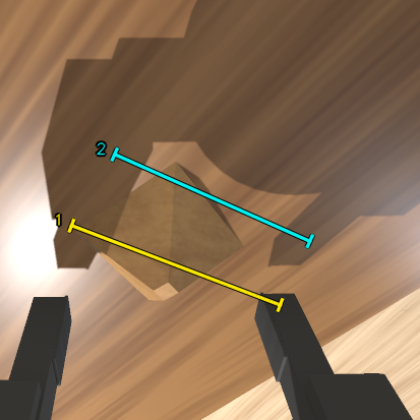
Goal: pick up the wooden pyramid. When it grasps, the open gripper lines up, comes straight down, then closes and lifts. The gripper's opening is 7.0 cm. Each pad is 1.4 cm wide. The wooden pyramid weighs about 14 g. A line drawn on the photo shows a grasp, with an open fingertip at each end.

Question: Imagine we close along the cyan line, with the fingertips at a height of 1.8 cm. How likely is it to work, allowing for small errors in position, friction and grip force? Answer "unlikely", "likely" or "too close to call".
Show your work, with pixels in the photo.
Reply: Open fingertips: (114, 154) and (309, 241)
Way in: clear.
Between the pads: nothing. They close 1.2 cm to the side of it.
Answer: unlikely
